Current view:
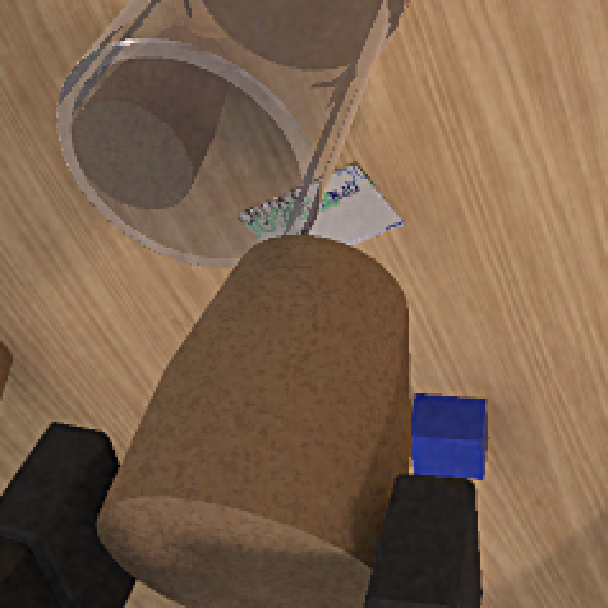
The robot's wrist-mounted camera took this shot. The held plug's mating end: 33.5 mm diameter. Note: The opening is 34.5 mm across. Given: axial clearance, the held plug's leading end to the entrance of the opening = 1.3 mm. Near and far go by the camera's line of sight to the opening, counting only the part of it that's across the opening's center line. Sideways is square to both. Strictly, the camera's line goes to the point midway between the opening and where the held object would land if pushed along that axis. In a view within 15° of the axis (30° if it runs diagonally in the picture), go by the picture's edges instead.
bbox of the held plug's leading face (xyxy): [235, 234, 407, 356]
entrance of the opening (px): [182, 165]

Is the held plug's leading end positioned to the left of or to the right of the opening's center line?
right
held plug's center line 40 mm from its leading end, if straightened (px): [250, 541]
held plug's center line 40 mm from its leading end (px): [252, 541]

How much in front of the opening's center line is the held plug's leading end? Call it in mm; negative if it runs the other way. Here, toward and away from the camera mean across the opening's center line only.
-12.3

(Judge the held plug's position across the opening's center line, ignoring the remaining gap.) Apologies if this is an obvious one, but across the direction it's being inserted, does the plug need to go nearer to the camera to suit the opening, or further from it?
nearer

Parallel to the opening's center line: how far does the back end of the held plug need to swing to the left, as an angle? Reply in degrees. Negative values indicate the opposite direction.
0
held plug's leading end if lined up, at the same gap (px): [178, 172]
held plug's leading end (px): [320, 299]
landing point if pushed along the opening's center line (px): [322, 293]
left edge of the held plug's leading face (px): [238, 264]
